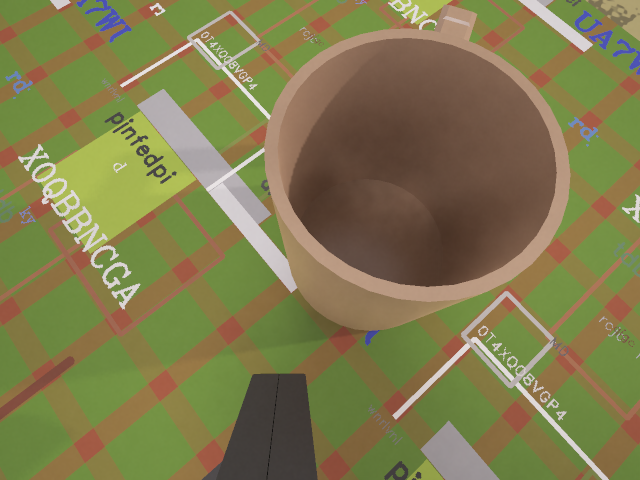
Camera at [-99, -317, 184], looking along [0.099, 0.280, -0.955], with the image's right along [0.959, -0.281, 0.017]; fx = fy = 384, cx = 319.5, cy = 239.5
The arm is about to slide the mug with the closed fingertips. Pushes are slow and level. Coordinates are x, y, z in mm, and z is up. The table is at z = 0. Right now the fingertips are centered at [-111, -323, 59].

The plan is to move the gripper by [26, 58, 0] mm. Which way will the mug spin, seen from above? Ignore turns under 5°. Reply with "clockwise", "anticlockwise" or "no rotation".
clockwise

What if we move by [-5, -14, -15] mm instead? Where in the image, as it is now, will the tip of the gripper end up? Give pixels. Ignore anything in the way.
[279, 431]

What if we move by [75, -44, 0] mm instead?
[567, 466]

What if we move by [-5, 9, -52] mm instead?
[273, 363]

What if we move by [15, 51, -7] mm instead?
[285, 228]

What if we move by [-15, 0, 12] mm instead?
[221, 408]

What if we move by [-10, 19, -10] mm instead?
[239, 337]

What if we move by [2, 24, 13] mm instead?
[262, 303]

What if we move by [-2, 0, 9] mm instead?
[270, 392]
